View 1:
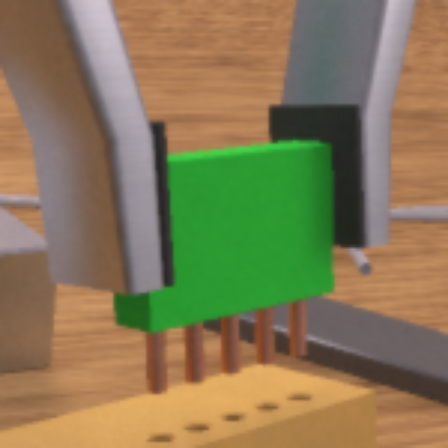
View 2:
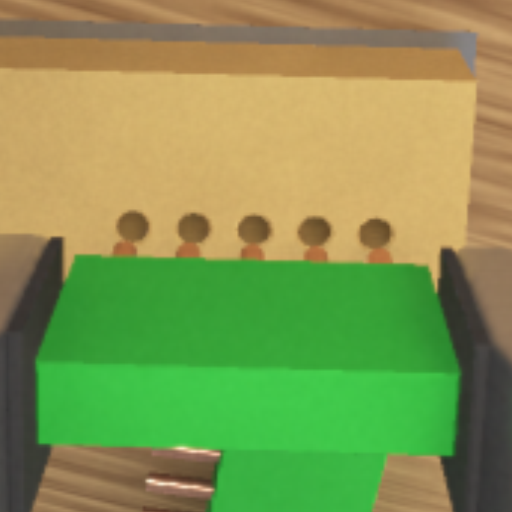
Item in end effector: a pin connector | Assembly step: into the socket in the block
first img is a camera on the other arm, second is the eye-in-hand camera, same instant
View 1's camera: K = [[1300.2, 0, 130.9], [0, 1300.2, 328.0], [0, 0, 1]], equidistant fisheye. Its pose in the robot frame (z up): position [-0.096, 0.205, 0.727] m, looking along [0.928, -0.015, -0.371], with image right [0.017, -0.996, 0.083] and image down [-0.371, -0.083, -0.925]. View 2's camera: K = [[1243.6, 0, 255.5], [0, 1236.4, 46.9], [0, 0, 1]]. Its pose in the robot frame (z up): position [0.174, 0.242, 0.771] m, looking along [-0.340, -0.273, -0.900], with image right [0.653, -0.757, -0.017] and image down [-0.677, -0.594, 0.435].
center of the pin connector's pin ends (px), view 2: (252, 255)
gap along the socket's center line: 8 mm
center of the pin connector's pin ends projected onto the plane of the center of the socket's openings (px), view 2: (253, 231)
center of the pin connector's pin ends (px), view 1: (231, 371)
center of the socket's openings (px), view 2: (253, 231)
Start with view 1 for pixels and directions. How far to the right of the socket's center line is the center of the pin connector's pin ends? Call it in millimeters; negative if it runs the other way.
0
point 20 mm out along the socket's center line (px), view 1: (229, 299)
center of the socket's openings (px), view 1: (232, 416)
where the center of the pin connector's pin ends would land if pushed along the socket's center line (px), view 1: (232, 416)
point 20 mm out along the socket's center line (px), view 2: (251, 299)
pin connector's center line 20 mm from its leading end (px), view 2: (249, 330)
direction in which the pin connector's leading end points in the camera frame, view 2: [0.01, -0.25, 0.97]
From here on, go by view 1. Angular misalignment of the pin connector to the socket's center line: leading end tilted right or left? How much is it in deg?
0.1° left
